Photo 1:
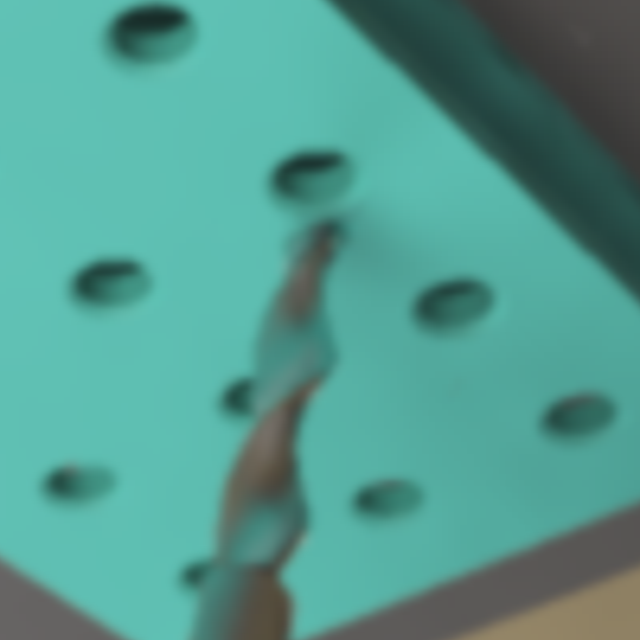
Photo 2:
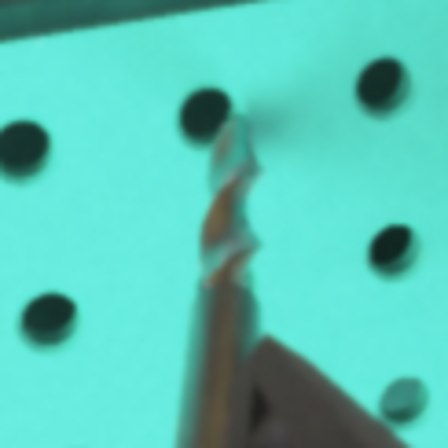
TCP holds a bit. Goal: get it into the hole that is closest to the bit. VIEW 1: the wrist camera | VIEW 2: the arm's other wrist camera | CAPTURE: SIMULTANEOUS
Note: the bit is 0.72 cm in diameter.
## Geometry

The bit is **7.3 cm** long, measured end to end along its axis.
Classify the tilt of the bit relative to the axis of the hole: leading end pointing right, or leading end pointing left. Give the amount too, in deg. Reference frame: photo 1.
Right, 12°
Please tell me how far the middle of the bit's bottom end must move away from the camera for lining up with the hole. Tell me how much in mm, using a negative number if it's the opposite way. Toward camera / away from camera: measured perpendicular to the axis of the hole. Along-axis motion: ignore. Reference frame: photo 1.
-3.5
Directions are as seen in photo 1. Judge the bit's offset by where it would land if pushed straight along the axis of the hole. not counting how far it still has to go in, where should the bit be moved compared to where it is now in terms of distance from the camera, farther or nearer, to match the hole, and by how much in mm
nearer, 3.5 mm
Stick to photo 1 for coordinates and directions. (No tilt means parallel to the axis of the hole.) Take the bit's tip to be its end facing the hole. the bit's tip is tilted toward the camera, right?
no
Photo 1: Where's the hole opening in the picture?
(315, 183)
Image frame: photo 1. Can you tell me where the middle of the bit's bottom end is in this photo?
(317, 237)
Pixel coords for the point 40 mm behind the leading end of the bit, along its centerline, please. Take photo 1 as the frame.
(250, 587)
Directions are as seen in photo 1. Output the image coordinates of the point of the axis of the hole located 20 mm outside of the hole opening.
(340, 366)
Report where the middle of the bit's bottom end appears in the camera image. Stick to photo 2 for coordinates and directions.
(238, 138)
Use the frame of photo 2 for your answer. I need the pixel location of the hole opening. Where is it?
(210, 118)
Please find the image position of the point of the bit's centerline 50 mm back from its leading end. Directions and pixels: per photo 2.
(222, 365)
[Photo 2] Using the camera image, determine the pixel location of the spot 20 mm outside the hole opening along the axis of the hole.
(248, 170)
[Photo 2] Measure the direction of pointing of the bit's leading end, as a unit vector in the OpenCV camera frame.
[0.03, -0.41, 0.91]
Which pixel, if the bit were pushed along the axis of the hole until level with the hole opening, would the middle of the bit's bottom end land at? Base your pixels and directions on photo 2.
(232, 130)
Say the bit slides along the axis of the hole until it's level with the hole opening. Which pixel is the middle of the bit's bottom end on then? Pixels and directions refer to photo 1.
(314, 209)
